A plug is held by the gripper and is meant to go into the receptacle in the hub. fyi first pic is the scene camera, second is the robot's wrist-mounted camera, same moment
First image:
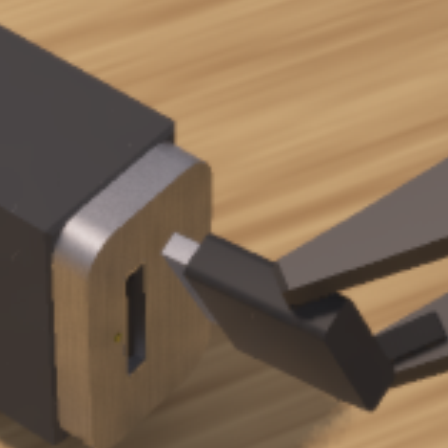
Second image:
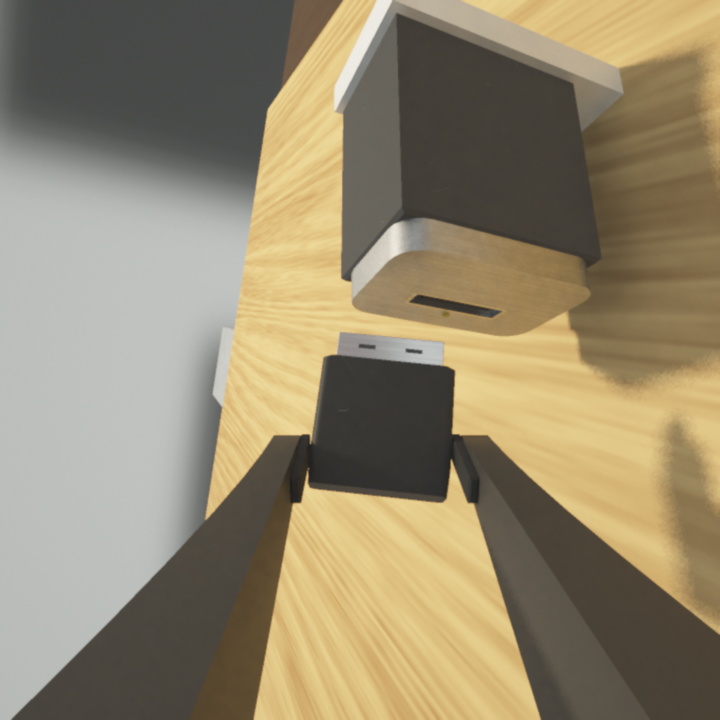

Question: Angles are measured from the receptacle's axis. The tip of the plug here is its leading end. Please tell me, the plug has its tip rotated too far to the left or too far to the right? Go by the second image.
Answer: Too far to the right.
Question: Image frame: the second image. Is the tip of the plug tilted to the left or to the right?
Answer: The tip is tilted to the right.
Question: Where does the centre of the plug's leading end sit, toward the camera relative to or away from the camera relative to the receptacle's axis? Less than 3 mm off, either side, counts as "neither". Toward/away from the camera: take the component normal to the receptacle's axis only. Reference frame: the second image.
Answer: Toward
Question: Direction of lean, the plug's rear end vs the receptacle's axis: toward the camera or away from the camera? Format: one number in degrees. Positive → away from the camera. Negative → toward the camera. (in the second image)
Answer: -3
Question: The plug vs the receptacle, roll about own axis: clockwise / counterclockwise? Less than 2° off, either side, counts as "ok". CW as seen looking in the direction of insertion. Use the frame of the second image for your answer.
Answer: Counterclockwise
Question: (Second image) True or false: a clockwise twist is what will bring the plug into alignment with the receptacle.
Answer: True
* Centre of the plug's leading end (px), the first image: (191, 276)
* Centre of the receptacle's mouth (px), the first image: (135, 320)
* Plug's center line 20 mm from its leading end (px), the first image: (278, 318)
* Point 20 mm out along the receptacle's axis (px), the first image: (219, 370)
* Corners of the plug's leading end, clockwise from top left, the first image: (174, 231), (220, 299), (207, 319), (159, 253)
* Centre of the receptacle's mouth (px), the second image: (456, 306)
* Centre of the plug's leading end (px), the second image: (391, 340)
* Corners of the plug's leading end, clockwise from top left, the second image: (339, 331), (444, 341), (442, 349), (339, 338)
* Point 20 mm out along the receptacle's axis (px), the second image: (460, 376)
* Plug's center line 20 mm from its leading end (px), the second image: (383, 416)
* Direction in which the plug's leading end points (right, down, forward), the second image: [0.11, -0.92, 0.38]
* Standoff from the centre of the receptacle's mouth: 13 mm
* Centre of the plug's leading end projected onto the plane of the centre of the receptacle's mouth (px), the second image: (390, 293)
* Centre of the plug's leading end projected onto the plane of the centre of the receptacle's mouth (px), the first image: (135, 244)
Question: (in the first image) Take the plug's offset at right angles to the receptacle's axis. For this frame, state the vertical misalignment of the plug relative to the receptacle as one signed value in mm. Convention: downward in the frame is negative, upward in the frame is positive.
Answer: +12 mm
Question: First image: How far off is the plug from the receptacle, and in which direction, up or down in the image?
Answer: 12 mm up
